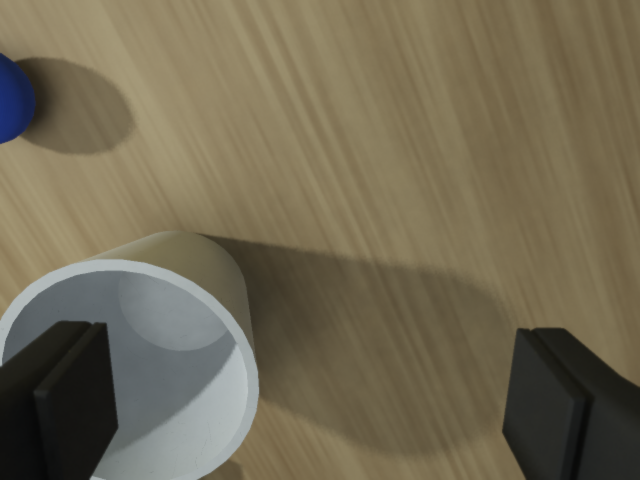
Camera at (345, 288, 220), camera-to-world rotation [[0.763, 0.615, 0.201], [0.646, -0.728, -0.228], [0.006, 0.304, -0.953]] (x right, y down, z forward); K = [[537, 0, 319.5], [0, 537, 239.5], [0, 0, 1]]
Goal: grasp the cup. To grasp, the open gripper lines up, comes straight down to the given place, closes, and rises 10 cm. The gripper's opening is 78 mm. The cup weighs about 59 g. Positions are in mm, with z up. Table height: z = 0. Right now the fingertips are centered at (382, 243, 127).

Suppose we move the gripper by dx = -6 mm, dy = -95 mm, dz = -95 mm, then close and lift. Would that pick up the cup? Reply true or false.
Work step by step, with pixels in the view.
Open fingertips: (53, 397) and (247, 400)
Their height above the table: 32 mm
Way in: a finger hits the cup at (233, 442).
Answer: false
